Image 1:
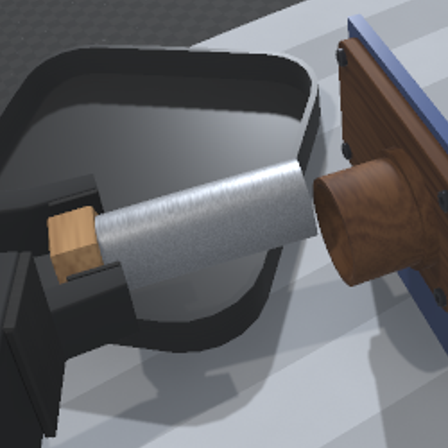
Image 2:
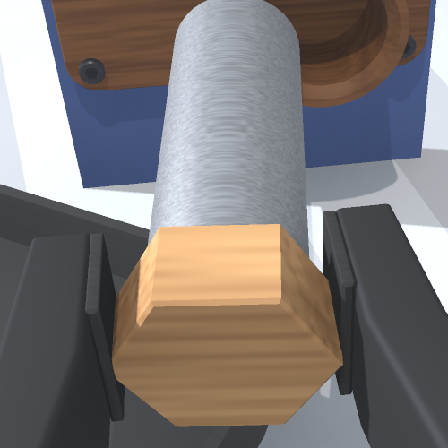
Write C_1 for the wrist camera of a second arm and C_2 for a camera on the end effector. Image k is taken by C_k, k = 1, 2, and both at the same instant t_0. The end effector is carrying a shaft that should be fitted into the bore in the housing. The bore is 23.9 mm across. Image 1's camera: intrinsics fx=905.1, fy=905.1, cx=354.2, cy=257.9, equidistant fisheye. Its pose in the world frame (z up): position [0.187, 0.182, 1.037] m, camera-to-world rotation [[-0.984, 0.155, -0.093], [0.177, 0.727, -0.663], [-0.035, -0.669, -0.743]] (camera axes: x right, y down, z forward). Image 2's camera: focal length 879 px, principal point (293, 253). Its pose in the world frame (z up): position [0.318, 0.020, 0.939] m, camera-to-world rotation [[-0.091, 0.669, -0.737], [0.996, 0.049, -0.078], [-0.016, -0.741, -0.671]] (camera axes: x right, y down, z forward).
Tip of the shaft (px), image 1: (306, 197)
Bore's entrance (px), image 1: (333, 232)
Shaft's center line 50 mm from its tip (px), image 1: (138, 245)
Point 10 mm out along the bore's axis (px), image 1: (299, 243)
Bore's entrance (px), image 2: (327, 35)
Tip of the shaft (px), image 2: (237, 51)
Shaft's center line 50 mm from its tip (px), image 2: (229, 243)
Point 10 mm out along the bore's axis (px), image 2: (336, 62)
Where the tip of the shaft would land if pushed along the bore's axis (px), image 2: (236, 46)
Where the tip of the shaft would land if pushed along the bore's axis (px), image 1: (311, 195)
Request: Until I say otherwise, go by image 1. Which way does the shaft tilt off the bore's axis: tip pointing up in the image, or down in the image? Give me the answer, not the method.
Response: Down
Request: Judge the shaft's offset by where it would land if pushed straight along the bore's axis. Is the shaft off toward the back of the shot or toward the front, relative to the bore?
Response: Toward the back
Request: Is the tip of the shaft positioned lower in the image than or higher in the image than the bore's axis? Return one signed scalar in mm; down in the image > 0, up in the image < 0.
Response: -12
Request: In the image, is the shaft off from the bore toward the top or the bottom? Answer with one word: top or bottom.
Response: top
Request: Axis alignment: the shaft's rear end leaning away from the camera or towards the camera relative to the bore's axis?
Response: Away
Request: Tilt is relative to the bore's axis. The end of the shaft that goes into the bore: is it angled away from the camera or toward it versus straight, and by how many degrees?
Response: Toward the camera, 7°
